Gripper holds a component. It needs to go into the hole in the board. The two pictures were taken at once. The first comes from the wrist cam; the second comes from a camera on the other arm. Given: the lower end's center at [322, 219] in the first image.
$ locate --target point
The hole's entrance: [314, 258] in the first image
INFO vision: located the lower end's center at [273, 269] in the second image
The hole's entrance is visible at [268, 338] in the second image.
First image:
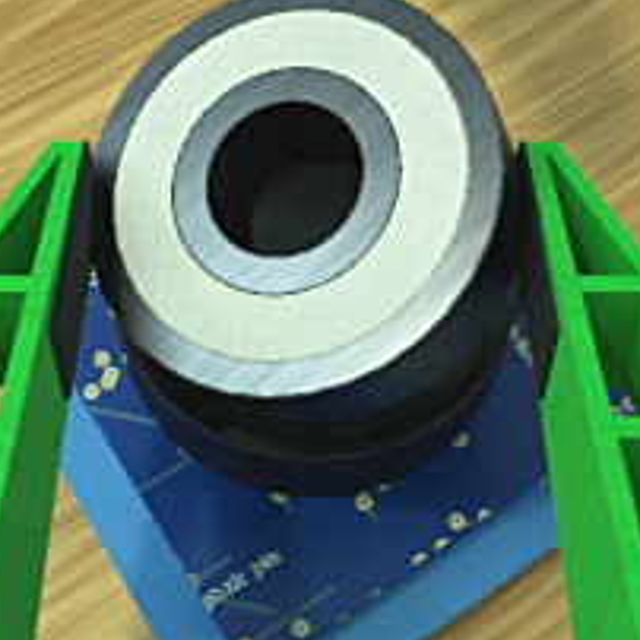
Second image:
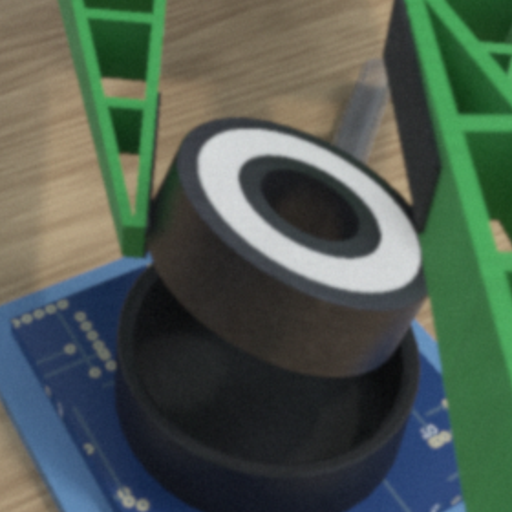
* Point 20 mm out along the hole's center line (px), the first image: [316, 178]
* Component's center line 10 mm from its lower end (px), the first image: [296, 191]
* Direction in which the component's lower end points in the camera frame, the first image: [0.30, 0.32, 0.90]
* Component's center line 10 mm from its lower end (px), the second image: [298, 224]
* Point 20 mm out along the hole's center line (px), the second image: [281, 261]
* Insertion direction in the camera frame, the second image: [-0.05, 0.79, 0.61]
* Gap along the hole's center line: 15 mm
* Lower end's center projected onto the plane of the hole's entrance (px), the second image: [263, 326]
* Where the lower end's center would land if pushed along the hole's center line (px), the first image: [320, 277]

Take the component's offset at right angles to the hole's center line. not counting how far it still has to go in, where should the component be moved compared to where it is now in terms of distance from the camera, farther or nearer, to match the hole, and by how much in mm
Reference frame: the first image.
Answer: farther, 3 mm

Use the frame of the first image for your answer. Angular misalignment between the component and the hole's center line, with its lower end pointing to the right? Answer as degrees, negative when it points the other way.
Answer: 18

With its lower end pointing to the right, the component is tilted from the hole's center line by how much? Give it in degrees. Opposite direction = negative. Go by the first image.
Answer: 18

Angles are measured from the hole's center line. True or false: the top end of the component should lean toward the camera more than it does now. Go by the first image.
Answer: False

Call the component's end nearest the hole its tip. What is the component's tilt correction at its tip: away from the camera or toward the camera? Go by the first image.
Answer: The tip needs 11° toward the camera.
